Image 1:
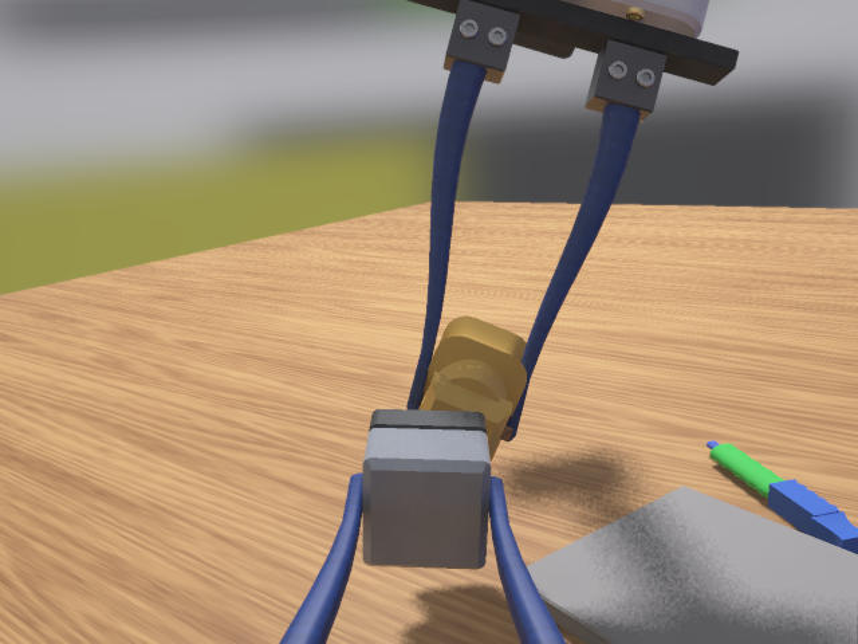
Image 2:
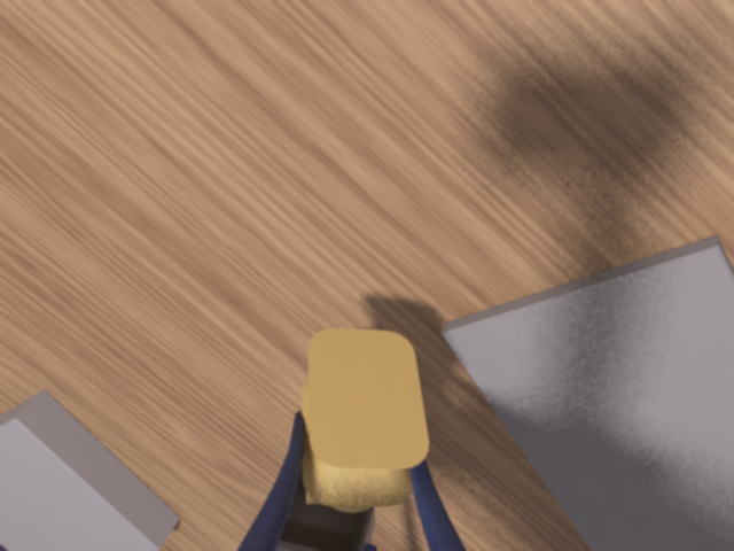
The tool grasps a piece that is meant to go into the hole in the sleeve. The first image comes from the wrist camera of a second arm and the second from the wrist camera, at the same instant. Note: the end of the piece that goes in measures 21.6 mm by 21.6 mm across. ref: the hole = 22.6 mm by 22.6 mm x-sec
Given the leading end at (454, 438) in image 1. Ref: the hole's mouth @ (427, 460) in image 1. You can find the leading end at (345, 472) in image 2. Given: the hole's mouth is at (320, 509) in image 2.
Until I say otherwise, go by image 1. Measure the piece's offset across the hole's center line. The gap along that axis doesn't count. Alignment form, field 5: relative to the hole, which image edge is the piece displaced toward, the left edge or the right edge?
Right edge
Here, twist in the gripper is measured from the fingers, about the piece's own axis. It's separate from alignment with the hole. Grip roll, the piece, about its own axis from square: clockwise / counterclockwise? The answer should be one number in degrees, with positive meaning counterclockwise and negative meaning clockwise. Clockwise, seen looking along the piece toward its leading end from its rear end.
5.2
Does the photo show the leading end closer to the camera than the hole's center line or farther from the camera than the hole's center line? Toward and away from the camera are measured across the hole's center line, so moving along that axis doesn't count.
farther
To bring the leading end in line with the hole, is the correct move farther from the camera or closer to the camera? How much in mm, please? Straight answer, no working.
closer, 2.9 mm
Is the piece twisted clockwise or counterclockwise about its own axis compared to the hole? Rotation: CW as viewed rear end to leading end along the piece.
counterclockwise
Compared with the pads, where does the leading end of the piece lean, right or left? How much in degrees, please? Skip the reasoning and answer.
left, 6.6 deg
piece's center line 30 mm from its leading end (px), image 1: (469, 389)
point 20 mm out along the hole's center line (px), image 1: (428, 421)
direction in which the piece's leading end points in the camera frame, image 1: [-0.17, 0.33, -0.93]
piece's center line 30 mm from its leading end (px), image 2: (362, 406)
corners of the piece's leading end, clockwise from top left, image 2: (313, 444), (374, 445), (379, 502), (314, 502)
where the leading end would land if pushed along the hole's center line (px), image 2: (346, 506)
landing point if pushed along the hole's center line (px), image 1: (455, 471)
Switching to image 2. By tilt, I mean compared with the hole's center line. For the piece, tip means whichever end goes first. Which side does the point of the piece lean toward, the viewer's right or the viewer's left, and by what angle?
The viewer's left, 8.4°
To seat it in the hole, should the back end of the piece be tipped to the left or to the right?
left
